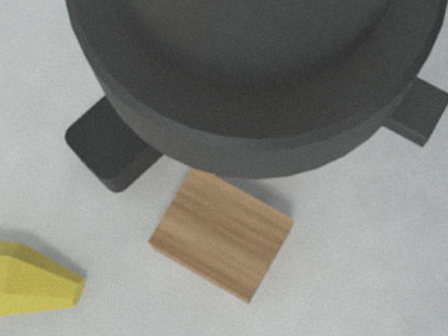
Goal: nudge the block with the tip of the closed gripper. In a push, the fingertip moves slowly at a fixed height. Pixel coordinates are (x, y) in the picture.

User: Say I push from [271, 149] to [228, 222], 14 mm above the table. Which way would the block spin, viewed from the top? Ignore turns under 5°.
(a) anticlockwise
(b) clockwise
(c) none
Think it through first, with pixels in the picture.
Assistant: In the picture, it goes mostly down.
The center of mass is at [222, 235].
The push's line passes through the center of mass.
Pushing down, through the center of mass, slides it with almost no turn.
Answer: c
